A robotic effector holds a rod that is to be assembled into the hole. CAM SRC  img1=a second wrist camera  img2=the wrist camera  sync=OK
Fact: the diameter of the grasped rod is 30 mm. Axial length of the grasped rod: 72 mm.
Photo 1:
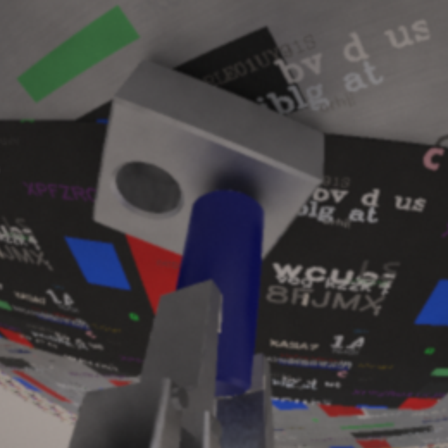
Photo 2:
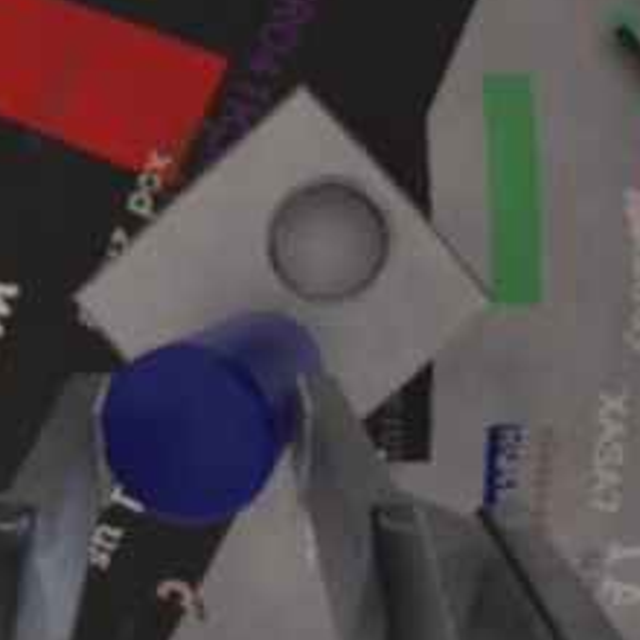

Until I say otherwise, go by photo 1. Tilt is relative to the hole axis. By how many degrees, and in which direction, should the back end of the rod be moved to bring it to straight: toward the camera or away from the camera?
5°, toward the camera

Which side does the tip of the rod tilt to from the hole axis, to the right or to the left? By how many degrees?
6° left

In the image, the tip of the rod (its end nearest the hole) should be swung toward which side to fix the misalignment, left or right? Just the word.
right

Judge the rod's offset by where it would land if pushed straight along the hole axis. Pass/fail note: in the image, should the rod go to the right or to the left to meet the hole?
To the left

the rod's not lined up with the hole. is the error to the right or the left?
to the right

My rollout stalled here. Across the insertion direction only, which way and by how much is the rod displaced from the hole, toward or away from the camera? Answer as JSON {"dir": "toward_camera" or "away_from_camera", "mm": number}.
{"dir": "toward_camera", "mm": 12}
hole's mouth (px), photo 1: (146, 192)
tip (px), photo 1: (228, 211)
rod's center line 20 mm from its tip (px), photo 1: (222, 253)
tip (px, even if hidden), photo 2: (265, 368)
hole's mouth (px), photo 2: (332, 239)
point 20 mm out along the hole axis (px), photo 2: (337, 236)
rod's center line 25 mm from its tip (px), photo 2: (244, 386)
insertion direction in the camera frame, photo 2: [0.13, -0.12, 0.98]
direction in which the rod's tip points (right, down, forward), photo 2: [0.27, -0.13, 0.95]
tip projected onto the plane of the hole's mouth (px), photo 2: (266, 365)
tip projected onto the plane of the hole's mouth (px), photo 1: (230, 202)
